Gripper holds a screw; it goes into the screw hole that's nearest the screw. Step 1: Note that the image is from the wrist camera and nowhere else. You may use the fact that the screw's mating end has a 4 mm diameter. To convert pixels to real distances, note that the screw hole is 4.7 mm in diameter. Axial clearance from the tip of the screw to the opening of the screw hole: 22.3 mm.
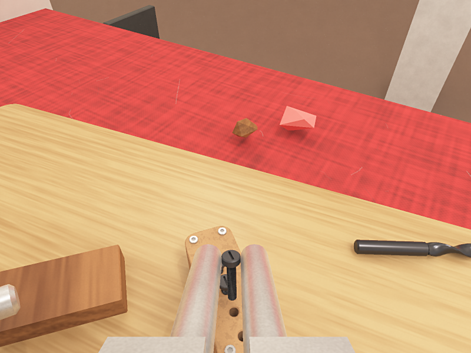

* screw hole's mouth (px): [233, 311]
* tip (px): [232, 297]
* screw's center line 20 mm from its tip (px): [231, 261]
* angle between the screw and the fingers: 72°
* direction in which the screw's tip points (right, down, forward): [0.02, 0.88, 0.47]
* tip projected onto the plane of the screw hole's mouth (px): [232, 319]
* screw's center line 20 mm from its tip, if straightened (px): [231, 273]

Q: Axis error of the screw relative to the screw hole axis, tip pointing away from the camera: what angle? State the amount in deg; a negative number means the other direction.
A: -16

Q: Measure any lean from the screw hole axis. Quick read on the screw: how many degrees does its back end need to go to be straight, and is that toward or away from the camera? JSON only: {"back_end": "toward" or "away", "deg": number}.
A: {"back_end": "toward", "deg": 16}

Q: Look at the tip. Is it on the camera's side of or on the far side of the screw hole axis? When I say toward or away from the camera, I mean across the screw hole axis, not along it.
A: camera's side
